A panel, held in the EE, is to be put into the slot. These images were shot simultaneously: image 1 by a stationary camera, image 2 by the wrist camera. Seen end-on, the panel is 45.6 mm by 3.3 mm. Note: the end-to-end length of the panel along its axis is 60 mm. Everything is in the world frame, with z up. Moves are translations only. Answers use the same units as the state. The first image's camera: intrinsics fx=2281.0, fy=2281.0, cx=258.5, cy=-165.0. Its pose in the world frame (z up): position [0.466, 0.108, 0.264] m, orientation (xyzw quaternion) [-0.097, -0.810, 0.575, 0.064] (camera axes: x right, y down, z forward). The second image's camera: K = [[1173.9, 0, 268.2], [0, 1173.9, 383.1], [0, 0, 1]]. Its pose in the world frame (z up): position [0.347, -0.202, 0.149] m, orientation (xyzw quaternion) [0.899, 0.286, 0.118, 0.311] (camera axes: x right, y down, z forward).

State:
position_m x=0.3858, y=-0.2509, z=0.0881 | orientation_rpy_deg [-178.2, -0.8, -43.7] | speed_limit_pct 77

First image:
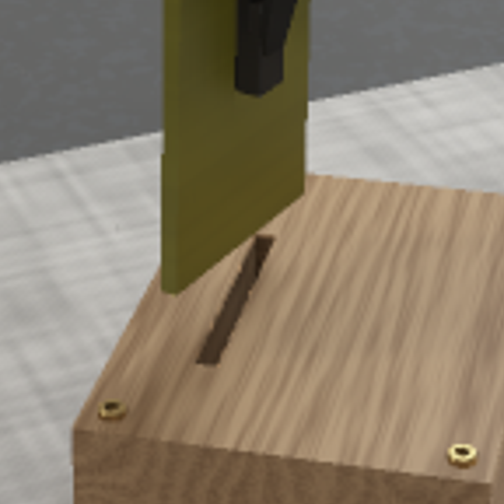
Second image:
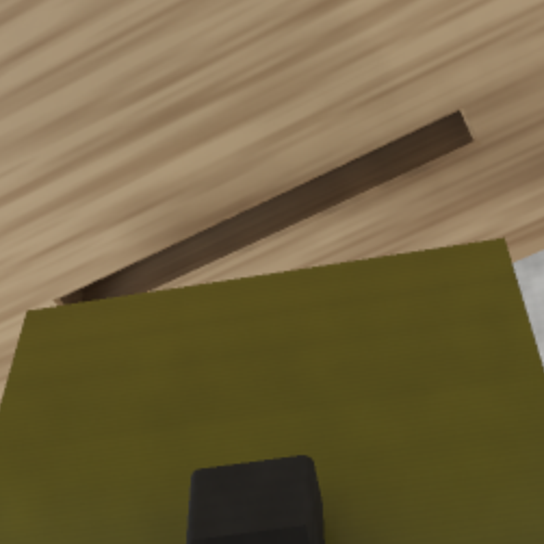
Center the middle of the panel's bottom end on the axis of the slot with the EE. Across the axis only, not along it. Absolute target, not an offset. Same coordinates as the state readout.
x=0.3857, y=-0.2511, z=0.0881
